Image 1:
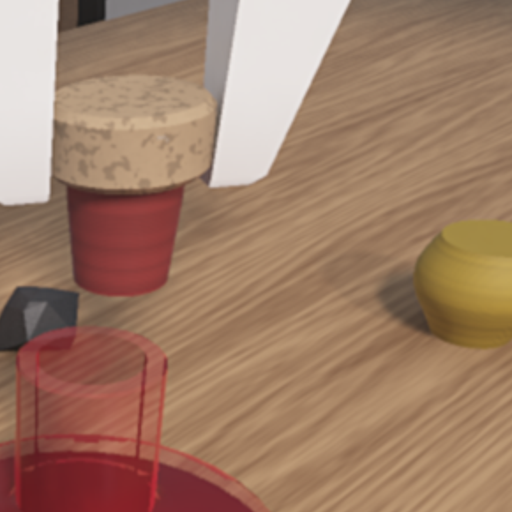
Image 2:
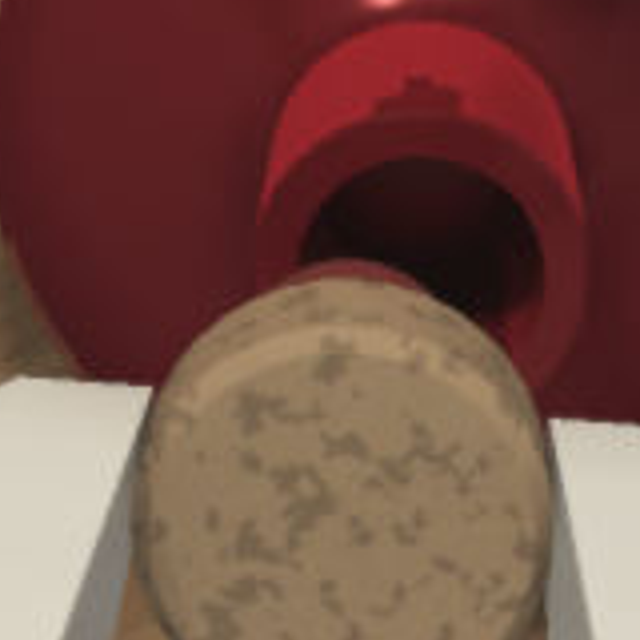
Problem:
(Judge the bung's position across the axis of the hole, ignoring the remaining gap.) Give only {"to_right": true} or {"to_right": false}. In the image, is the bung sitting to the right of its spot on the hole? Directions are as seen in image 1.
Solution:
{"to_right": true}
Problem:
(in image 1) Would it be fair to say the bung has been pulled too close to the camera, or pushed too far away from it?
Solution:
pushed
